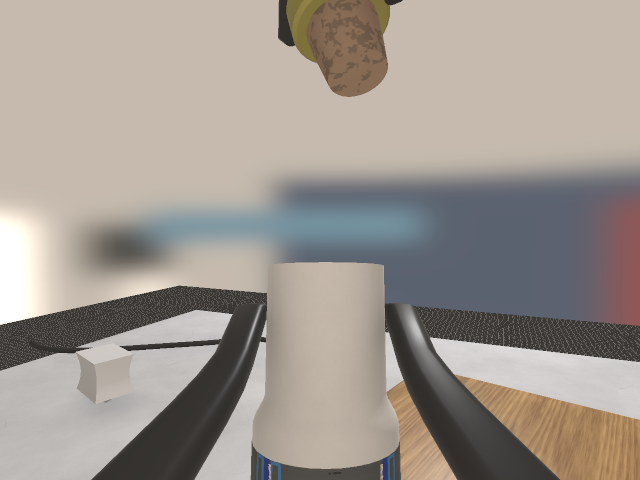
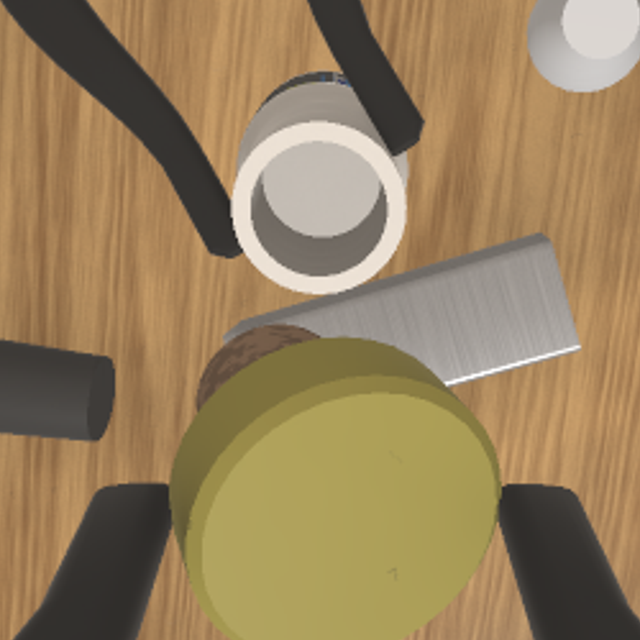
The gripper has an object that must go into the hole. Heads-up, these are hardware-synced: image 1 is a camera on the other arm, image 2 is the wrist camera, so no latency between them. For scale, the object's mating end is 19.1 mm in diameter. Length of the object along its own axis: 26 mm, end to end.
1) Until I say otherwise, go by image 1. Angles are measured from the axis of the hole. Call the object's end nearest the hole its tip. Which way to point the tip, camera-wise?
Away from the camera.
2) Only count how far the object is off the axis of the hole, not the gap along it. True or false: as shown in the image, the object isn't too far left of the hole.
True
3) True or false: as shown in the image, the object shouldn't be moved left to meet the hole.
False
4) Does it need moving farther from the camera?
No.
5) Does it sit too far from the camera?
Yes.
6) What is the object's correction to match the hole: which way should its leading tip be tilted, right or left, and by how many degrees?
Left, 13.7 degrees
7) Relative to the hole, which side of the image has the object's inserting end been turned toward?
Right
